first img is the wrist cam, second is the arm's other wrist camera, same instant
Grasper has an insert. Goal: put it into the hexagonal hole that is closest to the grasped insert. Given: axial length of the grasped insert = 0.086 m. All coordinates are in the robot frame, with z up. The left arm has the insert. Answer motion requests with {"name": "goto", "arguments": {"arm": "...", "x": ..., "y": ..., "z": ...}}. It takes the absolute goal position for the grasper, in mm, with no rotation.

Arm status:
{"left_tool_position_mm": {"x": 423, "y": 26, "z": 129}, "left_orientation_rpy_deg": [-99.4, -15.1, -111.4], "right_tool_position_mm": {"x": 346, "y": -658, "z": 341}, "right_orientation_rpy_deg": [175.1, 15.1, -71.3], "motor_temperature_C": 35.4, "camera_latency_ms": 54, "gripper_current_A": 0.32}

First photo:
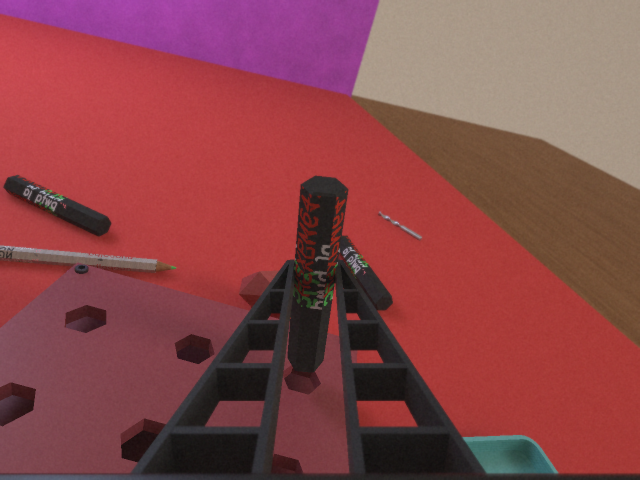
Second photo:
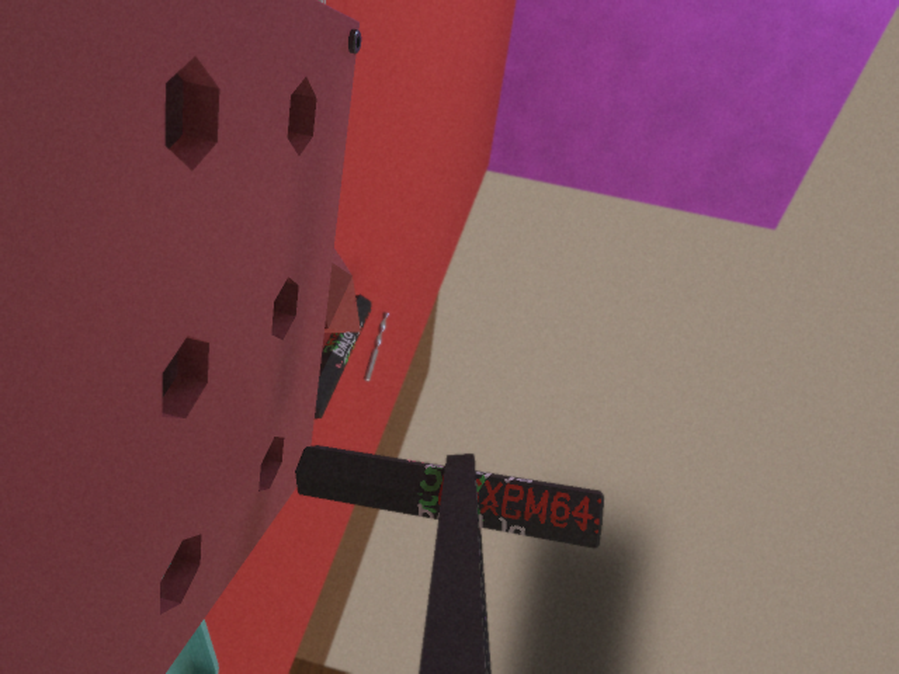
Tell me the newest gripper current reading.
0.32 A
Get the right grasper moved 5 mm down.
{"name": "goto", "arguments": {"arm": "right", "x": 346, "y": -658, "z": 336}}
